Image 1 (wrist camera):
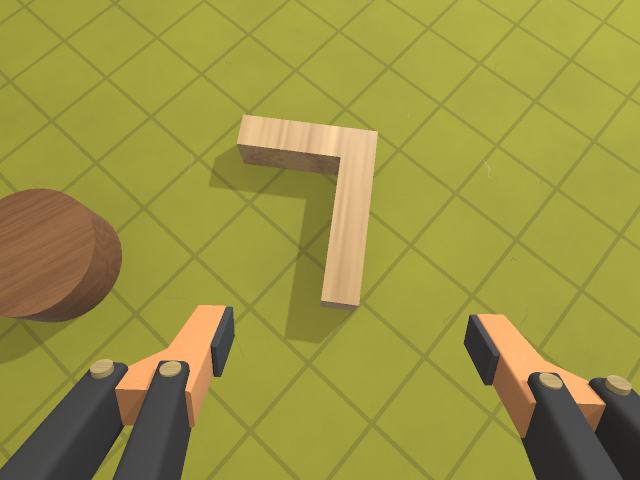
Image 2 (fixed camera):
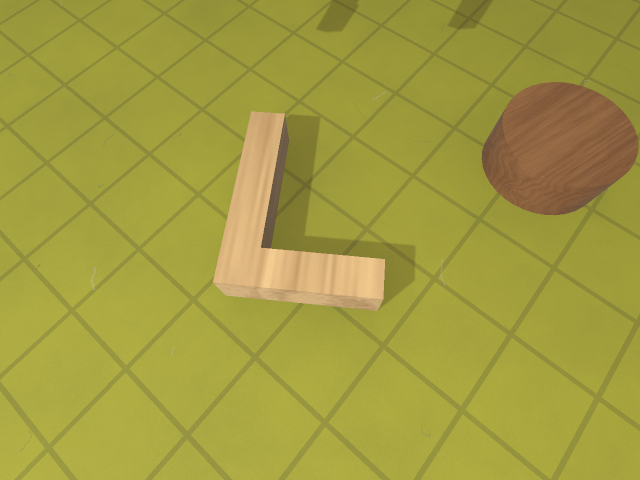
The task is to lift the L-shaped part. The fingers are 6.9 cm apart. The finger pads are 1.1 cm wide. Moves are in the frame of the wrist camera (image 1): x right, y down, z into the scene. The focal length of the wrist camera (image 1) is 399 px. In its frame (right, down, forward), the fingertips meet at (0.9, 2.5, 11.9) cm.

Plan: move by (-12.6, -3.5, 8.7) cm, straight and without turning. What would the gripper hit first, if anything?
The wooden cylinder

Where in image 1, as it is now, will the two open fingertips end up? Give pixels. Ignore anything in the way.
(26, 219) and (160, 223)

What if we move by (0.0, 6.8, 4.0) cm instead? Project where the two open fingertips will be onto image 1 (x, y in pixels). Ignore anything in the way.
(256, 470) and (428, 475)

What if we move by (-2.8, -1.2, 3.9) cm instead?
(184, 270) and (358, 275)

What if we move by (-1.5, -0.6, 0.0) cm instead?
(183, 301) and (415, 308)

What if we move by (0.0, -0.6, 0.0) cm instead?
(234, 299) and (465, 307)

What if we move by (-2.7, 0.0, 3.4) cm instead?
(183, 303) and (363, 308)

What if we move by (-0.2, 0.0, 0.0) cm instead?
(226, 321) and (457, 328)

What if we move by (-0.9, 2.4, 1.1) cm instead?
(214, 387) and (425, 394)
